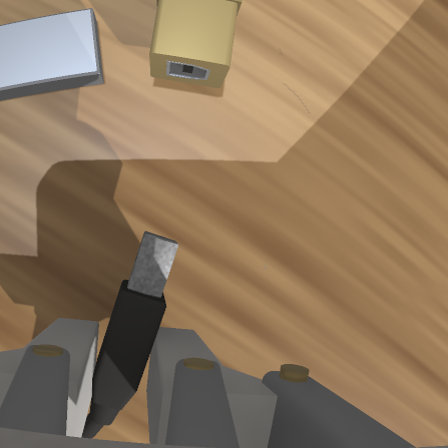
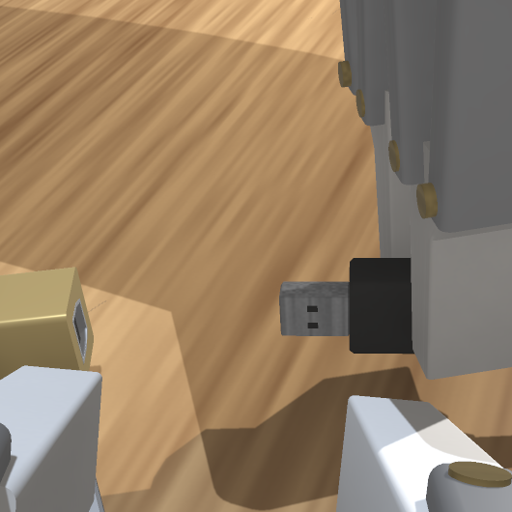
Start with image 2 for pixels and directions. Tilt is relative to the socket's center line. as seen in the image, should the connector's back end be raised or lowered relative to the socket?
it should be raised.
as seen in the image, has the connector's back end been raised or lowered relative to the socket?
it's been lowered.
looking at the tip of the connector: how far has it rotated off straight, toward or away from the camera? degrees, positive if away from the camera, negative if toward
+6°
